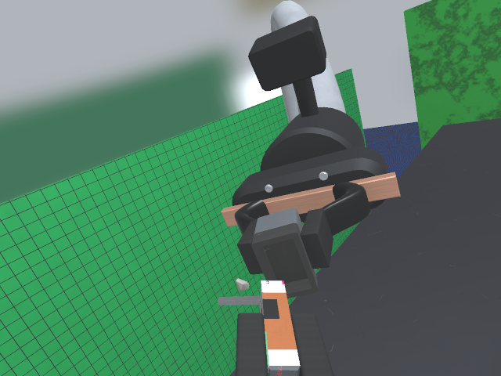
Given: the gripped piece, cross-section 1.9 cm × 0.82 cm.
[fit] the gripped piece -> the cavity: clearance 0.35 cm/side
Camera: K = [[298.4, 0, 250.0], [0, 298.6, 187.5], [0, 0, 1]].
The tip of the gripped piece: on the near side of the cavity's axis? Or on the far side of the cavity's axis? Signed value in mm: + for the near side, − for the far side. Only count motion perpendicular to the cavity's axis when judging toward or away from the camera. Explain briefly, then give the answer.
Leading end at (271,300), cavity at (285,268)
Gap along the axis ≈ 18.4 mm
Pushed straight in, it lands at (273,270)
Its miss has a component of 3.0 px to the far side
Scale that way ≈ 1.94 px/mm
Offset = 3.0 / 1.94 = 1.5 mm
Answer: -1.5
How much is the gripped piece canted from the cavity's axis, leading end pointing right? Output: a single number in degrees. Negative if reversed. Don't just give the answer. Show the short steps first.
Leading end at (271,300)
20 mm back along its center line: (276,345)
If it were straight, that would be at (267,346)
The difference has a component of 8.7 px right
At about 3.23 px/mm, that's 8.7 / 3.23 = 2.7 mm
Its tail end leans asin(2.7 / 20) = 8° that way, so its leading end points left
Answer: -8
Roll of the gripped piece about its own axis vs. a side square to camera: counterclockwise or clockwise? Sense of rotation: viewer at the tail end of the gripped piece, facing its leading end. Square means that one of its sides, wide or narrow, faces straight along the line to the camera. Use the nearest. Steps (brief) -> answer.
Across its leading end, its midline runs from (261,300) to (280,301)
Square to the camera, that would run from (261,301) to (280,299)
So it's rolled about 8° clockwise
Answer: clockwise
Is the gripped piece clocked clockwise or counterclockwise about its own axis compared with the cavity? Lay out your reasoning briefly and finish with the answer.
Across its leading end, its midline runs from (261,300) to (280,301)
Matched to the cavity, that would run from (262,303) to (279,298)
So it's rolled about 22° clockwise
Answer: clockwise
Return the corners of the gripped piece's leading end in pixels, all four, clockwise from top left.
(262,281), (281,281), (278,319), (261,319)
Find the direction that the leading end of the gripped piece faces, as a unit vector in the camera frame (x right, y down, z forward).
[-0.01, -0.33, 0.94]
